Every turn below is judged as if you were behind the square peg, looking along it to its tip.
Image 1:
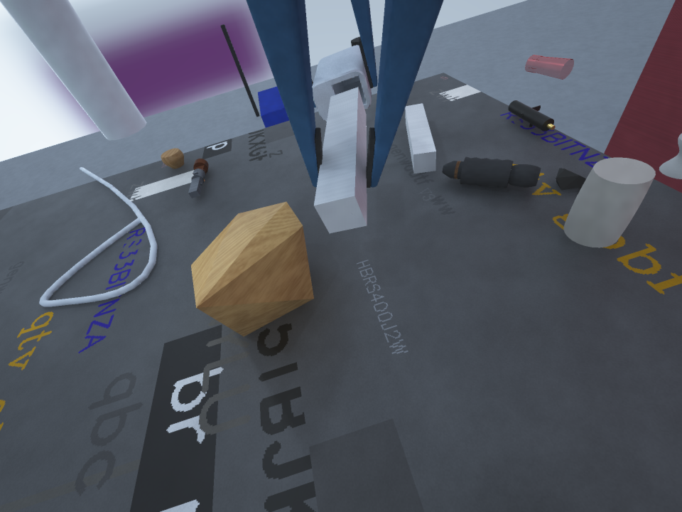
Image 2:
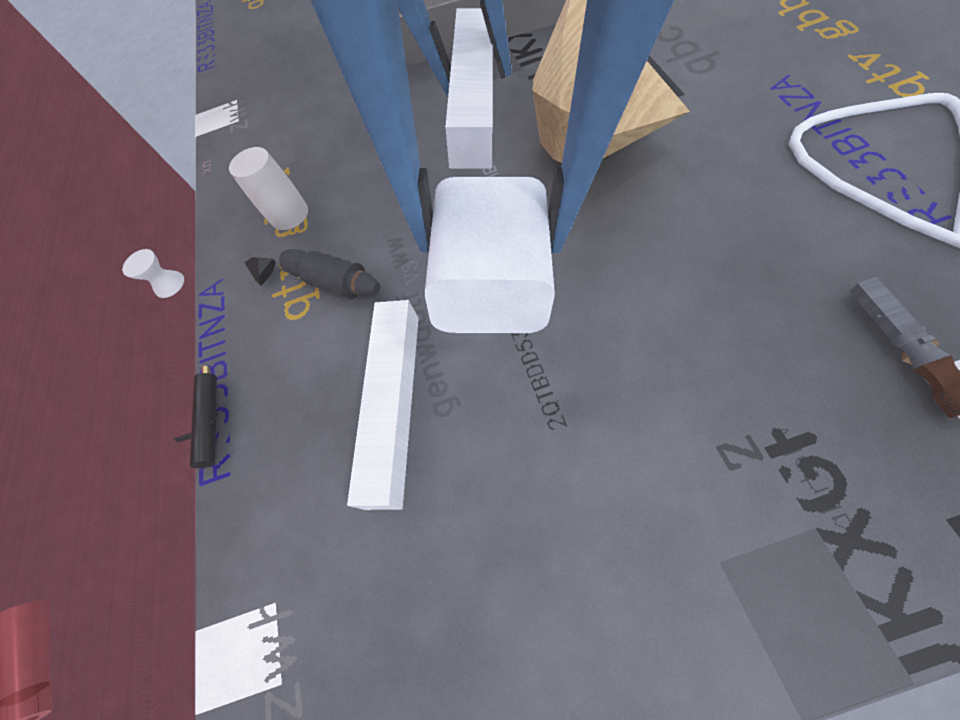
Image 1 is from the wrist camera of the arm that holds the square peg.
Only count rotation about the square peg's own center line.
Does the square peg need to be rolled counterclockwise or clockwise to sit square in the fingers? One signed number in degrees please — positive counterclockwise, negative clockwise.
-19
